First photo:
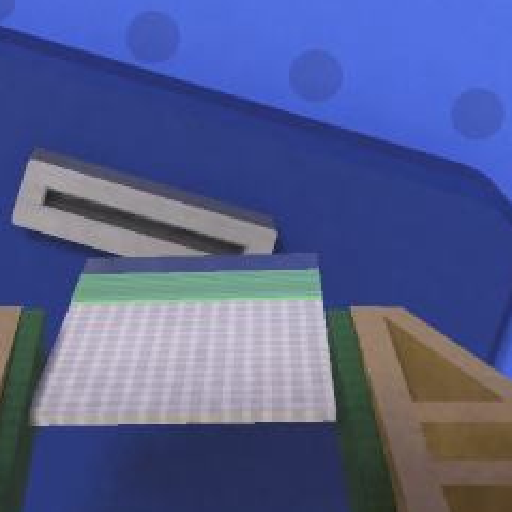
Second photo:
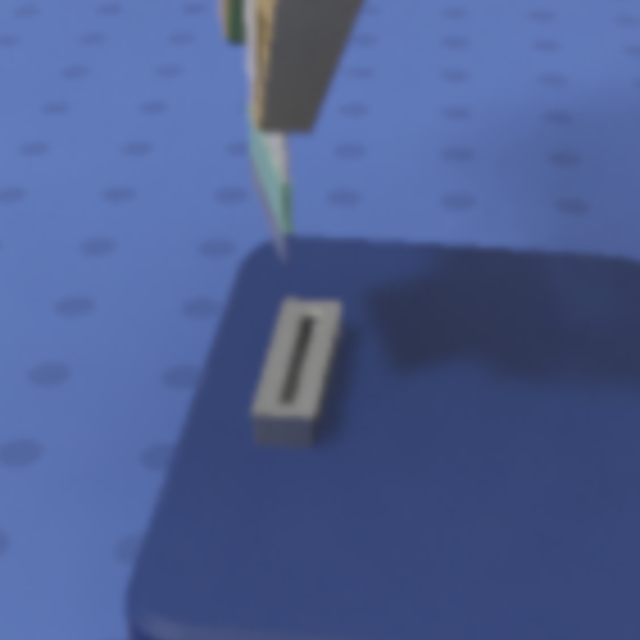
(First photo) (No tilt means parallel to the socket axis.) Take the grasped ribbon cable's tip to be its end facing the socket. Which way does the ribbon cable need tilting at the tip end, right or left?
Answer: Left

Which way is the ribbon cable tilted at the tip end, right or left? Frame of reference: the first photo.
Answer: Right

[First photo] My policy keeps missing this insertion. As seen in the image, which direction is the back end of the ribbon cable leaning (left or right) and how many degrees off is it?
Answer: Left, 3 degrees

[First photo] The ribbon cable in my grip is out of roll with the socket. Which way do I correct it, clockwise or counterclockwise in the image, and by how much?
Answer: Clockwise, by 20°.

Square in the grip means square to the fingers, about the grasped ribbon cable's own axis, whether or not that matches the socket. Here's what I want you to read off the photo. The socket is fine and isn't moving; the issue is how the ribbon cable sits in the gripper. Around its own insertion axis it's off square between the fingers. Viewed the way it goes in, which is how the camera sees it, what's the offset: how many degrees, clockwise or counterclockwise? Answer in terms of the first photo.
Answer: 3 degrees counterclockwise

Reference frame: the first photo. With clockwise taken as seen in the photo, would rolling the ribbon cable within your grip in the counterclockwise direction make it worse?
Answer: Yes

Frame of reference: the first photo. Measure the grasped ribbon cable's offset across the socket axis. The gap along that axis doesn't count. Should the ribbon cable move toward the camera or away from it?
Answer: away

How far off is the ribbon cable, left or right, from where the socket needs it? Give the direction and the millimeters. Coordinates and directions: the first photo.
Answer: 5 mm right

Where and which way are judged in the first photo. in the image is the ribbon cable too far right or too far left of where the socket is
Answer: too far right

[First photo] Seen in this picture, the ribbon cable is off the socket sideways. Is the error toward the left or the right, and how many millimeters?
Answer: Toward the right, 5 mm
